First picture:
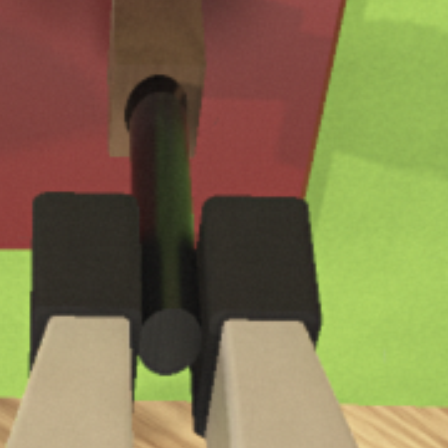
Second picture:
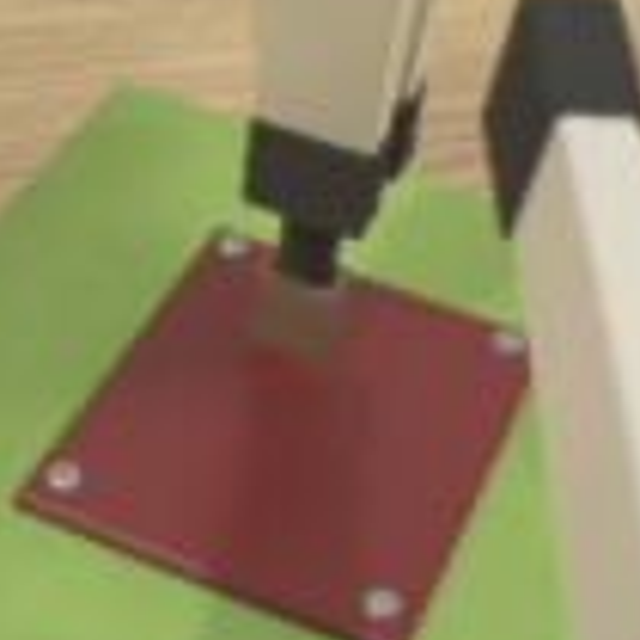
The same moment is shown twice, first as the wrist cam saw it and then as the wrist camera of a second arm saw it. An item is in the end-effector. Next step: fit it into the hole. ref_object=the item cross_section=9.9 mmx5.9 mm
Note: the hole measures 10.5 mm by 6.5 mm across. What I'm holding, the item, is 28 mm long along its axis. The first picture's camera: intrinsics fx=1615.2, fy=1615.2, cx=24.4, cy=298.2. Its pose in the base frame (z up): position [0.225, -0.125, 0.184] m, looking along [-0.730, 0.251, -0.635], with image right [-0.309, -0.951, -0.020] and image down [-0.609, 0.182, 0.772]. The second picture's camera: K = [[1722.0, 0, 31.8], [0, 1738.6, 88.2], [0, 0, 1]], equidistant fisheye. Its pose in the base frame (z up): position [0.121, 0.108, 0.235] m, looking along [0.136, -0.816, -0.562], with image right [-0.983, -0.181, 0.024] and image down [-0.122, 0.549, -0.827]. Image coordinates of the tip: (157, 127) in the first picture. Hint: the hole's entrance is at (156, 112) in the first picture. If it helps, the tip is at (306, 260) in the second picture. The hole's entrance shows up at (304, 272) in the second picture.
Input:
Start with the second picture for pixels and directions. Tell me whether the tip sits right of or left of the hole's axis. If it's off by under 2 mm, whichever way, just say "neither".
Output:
neither
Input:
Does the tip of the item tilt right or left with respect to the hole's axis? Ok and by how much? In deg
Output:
0°
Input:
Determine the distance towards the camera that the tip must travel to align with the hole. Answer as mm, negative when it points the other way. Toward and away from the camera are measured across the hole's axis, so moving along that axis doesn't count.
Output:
0.1
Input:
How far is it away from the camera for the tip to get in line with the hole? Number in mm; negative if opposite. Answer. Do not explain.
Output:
-0.1
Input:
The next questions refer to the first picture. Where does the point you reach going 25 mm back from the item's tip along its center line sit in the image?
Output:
(168, 319)
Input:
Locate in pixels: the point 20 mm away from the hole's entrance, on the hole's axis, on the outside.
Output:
(162, 260)
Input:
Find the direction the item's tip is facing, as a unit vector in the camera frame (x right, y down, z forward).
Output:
[0.02, -0.77, 0.64]
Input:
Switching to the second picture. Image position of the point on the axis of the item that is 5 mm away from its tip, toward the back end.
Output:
(310, 235)
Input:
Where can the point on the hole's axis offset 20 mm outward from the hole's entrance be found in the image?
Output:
(320, 168)
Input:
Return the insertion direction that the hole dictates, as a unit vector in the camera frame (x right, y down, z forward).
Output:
[-0.02, 0.83, 0.56]
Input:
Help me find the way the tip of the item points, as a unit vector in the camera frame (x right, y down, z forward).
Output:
[-0.02, 0.83, 0.56]
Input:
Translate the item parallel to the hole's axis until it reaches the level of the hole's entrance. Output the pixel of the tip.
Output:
(305, 271)
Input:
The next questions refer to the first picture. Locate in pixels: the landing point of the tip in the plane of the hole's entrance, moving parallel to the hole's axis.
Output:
(157, 112)
